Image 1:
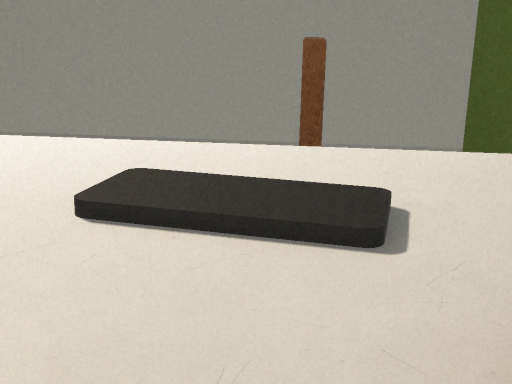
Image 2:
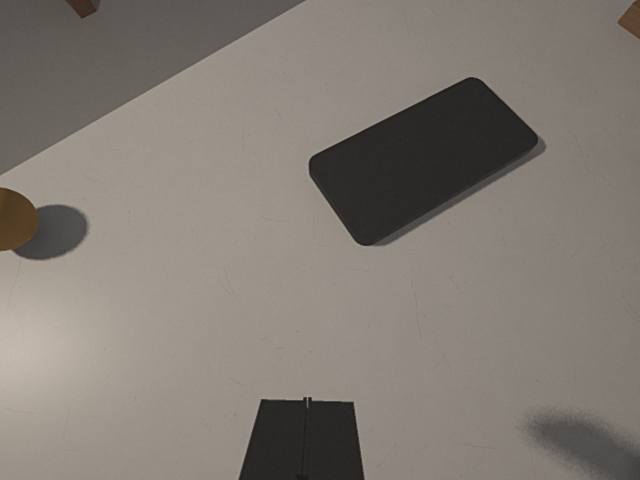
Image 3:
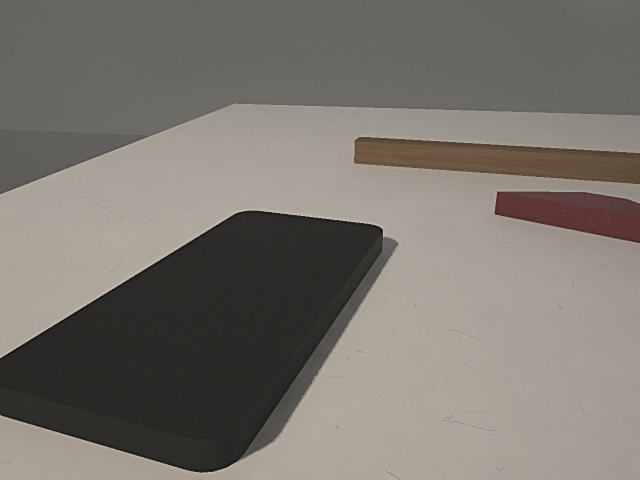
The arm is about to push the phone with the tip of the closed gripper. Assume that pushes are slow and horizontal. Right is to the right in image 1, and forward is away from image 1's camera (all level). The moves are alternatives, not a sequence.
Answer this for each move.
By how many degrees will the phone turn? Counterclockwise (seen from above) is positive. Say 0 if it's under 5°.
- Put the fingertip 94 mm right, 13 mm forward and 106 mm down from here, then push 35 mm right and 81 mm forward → -37
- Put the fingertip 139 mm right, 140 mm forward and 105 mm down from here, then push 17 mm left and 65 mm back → 24
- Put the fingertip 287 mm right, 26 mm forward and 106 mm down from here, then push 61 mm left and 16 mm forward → 0
